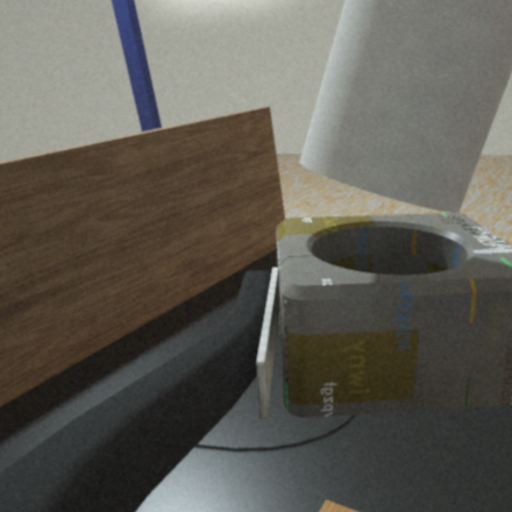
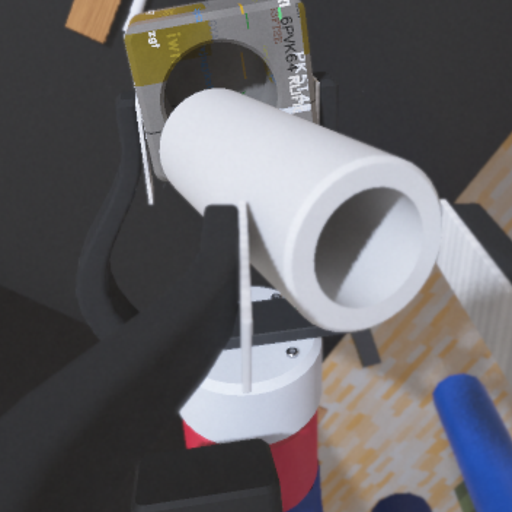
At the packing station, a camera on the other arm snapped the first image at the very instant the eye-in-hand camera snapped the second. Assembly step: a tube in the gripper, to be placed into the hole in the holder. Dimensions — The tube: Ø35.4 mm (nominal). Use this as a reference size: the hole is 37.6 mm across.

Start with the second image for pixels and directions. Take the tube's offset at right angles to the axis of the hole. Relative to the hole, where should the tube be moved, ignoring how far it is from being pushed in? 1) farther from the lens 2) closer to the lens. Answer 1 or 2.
2

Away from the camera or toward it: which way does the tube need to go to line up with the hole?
toward

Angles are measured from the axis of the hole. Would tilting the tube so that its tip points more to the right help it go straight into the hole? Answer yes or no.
yes

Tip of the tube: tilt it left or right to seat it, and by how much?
Right by 17°

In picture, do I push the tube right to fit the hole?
Yes

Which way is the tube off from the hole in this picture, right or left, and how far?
Left, 5.9 mm
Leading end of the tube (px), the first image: (378, 185)
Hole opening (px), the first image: (388, 243)
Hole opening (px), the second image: (221, 100)
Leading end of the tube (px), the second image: (215, 145)
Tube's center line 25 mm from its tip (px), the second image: (248, 167)
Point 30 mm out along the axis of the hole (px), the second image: (231, 129)
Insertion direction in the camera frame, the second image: [-0.11, -0.36, 0.93]
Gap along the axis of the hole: 16.4 mm
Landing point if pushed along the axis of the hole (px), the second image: (211, 129)
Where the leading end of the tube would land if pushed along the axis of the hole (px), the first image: (375, 257)

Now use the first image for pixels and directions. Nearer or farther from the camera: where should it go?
farther

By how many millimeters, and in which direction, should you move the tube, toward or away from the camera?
9.8 mm away from the camera
